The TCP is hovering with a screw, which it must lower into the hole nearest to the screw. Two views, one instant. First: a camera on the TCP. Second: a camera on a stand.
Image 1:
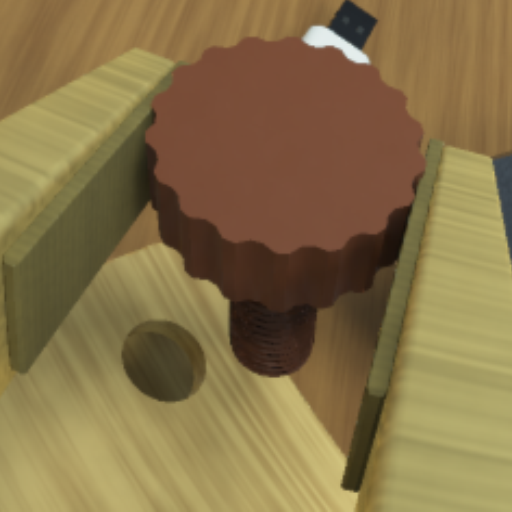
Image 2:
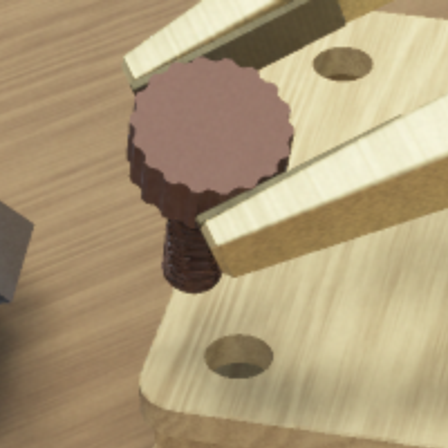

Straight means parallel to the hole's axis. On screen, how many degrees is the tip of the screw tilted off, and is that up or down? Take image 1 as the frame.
5°, down
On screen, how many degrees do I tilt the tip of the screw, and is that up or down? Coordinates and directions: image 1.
5°, up
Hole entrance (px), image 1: [164, 360]
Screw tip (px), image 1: [271, 342]
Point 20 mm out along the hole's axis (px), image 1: [210, 316]
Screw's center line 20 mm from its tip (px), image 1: [276, 255]
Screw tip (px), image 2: [192, 268]
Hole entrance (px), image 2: [238, 356]
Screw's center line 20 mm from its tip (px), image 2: [202, 198]
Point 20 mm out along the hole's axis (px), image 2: [236, 256]
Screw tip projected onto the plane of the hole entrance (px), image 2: [194, 330]
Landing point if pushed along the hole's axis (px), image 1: [237, 367]
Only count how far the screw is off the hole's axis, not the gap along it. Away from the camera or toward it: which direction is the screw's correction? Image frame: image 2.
Toward the camera.
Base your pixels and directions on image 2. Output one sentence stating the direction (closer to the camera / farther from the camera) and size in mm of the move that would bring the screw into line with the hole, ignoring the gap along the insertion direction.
Move it 7 mm closer to the camera.
